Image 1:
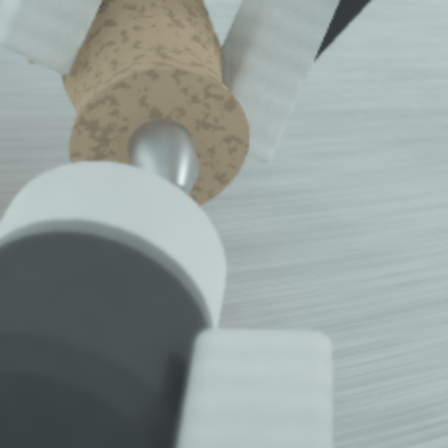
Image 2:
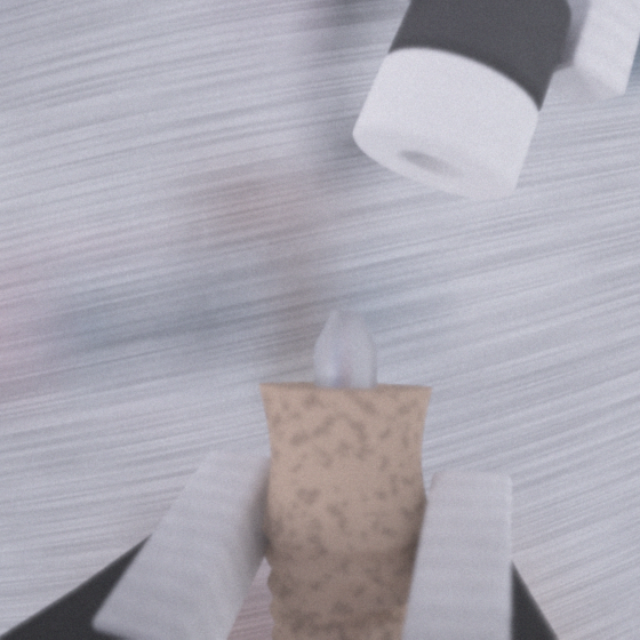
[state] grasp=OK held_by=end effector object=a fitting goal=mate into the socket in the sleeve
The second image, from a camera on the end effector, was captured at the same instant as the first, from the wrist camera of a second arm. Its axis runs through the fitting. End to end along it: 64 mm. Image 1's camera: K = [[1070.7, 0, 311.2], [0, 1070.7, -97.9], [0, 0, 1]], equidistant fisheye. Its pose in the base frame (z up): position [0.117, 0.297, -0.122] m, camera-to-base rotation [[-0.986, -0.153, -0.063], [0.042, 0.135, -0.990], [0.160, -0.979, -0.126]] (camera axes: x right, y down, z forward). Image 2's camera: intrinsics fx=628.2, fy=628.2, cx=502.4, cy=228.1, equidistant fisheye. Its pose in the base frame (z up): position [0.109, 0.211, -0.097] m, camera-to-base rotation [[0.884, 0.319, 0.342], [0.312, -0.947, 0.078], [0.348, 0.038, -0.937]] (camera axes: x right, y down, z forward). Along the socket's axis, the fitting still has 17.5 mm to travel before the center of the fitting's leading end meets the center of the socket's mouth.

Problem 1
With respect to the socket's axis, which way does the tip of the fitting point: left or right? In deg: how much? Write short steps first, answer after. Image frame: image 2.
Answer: Tip at (346, 311)
30 mm back along its center line: (350, 581)
If it were straight, that would be at (265, 561)
The difference has a component of 86.6 px right
At about 9.13 px/mm, that's 86.6 / 9.13 = 9.5 mm
Its rear end leans asin(9.5 / 30) = 18° that way, so its tip points left
Answer: Left, 18 deg
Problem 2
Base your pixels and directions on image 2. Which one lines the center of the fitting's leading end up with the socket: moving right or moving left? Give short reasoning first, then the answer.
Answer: Tip at (346, 311), socket at (431, 166)
Gap along the axis ≈ 17.5 mm
Pushed straight in, it lands at (401, 162)
Its miss has a component of 28.8 px left
Scale that way ≈ 9.12 px/mm
Offset = 28.8 / 9.12 = 3.2 mm
Answer: Right
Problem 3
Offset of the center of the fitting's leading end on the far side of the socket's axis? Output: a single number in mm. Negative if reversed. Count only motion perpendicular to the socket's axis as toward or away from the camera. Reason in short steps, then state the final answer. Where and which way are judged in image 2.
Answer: Image 2: tip at (346, 311), socket at (431, 166)
Image 1: tip at (171, 194), socket at (112, 259)
Let g be the gap along the axis, d the offset away from image 2's camera, and s the offset to the right in image 2
s ≈ -3.2 mm
In image 2 it looks 17.6 mm out along the axis: 0.97 g + 0.26 d + 0.01 s = 17.6
In image 1 it looks 7.8 mm out along the axis: 0.58 g - 0.82 d - 0.02 s = 7.8
Solving: g = 17.4 mm, d = 2.9 mm
Answer: 2.9
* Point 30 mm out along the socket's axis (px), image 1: (168, 104)
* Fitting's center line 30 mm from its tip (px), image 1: (136, 38)
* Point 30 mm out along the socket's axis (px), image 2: (336, 435)
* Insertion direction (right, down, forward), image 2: [0.31, -0.93, 0.21]
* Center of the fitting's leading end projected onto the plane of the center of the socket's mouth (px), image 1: (140, 298)
